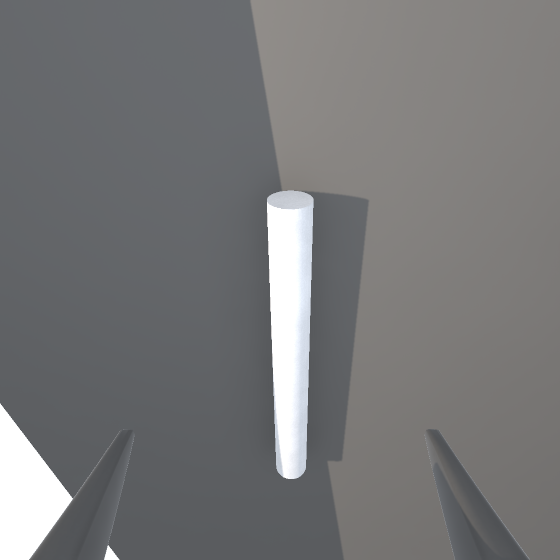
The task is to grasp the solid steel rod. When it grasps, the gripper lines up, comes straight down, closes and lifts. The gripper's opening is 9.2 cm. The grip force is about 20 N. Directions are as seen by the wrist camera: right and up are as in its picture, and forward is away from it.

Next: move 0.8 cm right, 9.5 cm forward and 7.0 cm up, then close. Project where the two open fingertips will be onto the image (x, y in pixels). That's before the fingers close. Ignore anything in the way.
[209, 239] and [381, 239]

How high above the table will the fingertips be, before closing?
0.7 cm

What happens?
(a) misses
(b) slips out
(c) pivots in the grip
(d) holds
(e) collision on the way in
c
